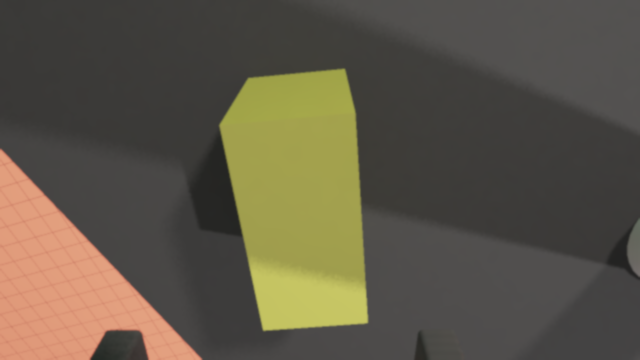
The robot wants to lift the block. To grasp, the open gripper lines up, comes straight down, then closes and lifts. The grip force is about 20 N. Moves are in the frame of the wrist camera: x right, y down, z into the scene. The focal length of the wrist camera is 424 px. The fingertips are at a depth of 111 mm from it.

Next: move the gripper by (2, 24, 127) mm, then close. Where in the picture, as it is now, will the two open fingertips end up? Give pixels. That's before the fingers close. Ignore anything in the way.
(243, 301) and (368, 301)

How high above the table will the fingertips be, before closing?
47 mm

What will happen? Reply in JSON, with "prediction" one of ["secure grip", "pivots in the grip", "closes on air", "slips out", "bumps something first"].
{"prediction": "slips out"}

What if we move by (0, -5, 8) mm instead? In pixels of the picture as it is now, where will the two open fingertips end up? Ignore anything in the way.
(158, 322) and (408, 322)

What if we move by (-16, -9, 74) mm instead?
(179, 262) and (340, 262)
